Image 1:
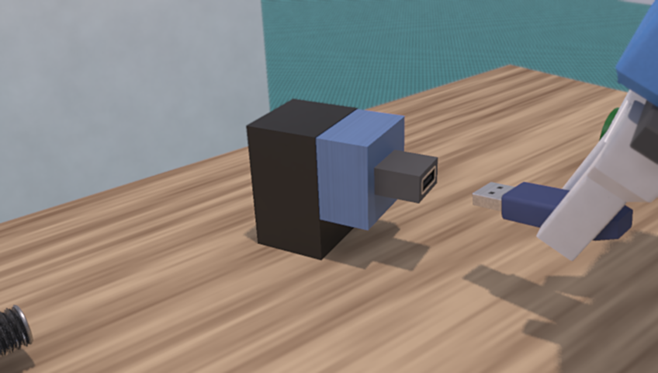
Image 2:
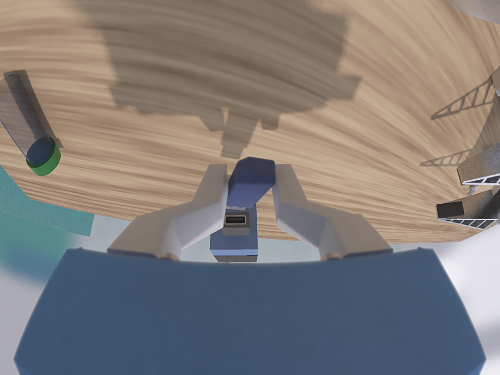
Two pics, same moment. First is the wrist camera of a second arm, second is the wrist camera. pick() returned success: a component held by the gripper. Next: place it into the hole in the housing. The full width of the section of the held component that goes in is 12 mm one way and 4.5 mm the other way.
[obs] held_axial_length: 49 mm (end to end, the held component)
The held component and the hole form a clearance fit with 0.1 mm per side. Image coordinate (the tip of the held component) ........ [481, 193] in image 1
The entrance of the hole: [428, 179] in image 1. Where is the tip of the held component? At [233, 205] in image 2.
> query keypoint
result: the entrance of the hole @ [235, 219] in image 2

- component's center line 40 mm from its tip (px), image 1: [594, 217]
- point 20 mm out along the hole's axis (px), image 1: [483, 190]
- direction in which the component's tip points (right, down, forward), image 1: [-0.71, -0.18, 0.68]
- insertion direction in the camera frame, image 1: [-0.88, -0.18, 0.45]
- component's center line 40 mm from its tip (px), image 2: [253, 176]
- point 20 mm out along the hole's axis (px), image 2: [233, 207]
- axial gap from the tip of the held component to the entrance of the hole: 20 mm
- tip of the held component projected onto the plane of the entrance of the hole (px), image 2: [235, 218]
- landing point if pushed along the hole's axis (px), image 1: [428, 183]
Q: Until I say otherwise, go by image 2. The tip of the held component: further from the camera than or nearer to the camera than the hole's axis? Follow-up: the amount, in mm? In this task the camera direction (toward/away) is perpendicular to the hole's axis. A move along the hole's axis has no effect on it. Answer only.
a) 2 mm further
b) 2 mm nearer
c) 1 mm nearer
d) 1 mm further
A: d
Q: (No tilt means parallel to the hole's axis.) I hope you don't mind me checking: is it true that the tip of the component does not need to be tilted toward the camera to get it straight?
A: No
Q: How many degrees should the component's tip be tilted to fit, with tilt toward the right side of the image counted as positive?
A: 14°
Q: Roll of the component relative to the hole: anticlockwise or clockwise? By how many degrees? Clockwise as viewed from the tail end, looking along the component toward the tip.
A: clockwise, 1 degree
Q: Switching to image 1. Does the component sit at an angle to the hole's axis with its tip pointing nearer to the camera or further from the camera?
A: further
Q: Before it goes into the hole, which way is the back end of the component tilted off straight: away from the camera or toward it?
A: The back end is tilted 17° toward the camera.
